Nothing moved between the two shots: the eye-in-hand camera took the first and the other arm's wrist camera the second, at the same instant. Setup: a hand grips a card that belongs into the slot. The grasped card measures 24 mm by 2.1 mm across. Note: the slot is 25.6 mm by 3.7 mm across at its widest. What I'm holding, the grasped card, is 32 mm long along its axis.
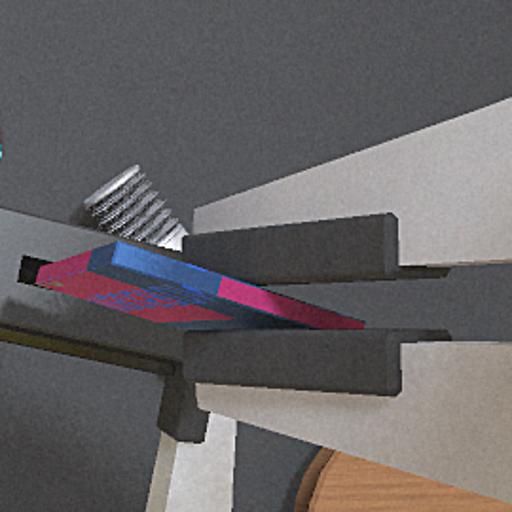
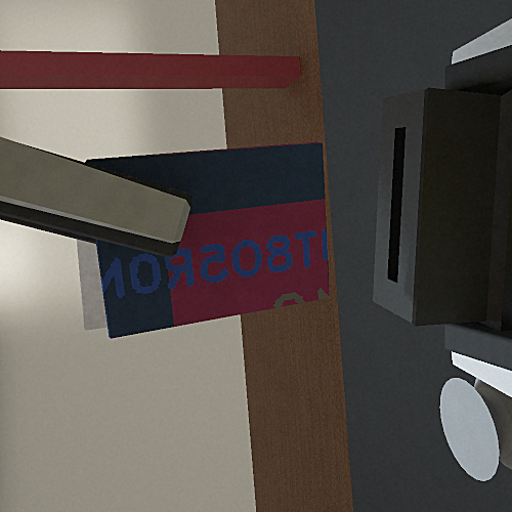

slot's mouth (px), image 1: [108, 289]
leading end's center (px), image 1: [131, 305]
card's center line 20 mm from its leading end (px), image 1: [192, 298]
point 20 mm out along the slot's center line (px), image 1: [178, 284]
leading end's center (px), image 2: [324, 221]
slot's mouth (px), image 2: [396, 205]
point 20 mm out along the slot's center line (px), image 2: [280, 202]
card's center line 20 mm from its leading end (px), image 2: [190, 238]
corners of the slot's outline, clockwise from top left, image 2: [395, 128], [405, 126], [397, 283], [387, 278]
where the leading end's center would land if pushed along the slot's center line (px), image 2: [404, 221]
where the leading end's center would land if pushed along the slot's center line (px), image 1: [87, 306]

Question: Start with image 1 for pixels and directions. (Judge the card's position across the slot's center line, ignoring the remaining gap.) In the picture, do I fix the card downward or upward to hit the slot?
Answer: Fix it upward in the picture.

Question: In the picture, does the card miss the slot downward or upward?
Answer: It misses downward in the picture.

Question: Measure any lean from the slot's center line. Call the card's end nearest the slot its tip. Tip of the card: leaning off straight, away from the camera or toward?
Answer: Away

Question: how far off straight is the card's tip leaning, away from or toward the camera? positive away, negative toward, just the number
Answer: +7°

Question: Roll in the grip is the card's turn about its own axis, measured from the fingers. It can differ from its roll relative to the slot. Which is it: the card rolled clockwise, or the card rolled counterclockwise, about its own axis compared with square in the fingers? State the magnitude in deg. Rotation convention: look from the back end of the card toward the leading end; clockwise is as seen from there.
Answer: 18° clockwise

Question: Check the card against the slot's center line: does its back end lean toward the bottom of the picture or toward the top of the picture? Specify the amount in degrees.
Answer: 1° up

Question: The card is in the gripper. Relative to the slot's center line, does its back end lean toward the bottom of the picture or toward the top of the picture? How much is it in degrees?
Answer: 1° up

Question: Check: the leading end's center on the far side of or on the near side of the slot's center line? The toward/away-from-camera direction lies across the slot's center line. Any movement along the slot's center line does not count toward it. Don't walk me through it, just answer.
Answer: near side

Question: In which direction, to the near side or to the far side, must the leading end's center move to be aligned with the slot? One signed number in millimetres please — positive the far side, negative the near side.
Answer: 3.2

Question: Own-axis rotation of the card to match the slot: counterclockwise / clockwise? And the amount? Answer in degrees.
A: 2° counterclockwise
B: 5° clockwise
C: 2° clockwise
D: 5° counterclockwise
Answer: D

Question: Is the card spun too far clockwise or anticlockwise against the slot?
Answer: clockwise

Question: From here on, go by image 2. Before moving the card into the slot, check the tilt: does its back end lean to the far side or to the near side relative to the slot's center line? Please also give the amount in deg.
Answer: 0°
